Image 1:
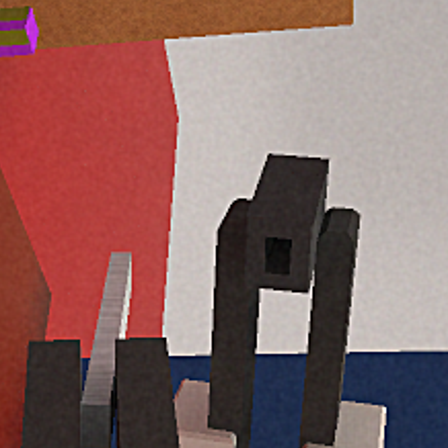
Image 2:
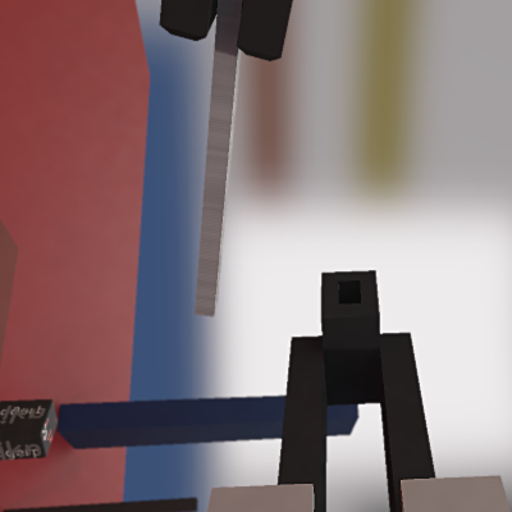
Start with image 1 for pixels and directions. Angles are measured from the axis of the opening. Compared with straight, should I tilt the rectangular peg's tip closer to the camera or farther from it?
Closer to the camera.
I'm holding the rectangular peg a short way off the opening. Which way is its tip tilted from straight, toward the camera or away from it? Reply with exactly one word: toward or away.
away
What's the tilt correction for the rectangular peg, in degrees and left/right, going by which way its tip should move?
7.7° right
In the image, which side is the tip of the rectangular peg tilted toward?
Left
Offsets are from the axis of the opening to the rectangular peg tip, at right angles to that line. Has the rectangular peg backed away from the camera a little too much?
Yes
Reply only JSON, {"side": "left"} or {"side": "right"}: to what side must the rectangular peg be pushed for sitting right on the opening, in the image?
{"side": "right"}
